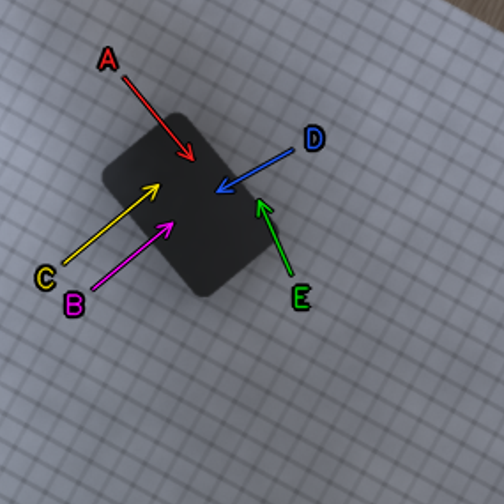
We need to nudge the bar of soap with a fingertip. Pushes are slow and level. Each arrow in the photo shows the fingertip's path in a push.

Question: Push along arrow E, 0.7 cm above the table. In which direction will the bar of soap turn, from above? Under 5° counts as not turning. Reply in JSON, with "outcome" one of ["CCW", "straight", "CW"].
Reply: {"outcome": "CCW"}
